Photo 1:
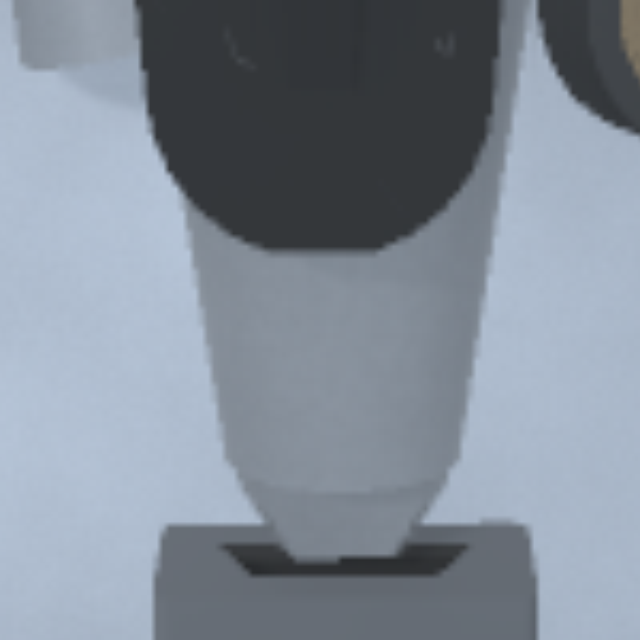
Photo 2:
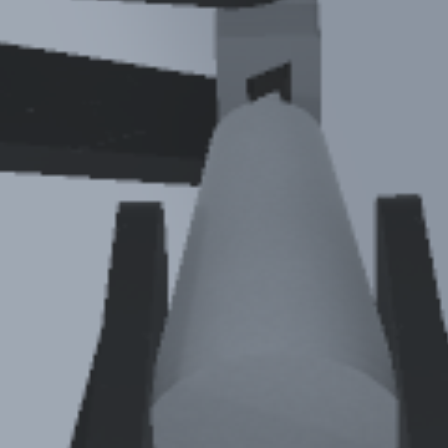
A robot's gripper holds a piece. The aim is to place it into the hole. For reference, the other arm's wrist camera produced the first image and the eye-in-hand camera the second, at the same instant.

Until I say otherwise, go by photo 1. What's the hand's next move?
It's lined up and straight, so slide it straight in.
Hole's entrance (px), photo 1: (345, 559)
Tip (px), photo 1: (342, 552)
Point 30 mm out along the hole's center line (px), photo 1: (343, 11)
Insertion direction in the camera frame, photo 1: [0.00, 0.91, 0.41]
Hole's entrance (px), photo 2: (269, 116)
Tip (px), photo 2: (267, 118)
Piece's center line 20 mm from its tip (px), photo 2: (270, 233)
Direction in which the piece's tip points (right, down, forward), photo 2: [-0.03, -0.62, 0.78]
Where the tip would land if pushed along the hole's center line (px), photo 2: (267, 115)
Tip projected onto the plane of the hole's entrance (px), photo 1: (342, 561)
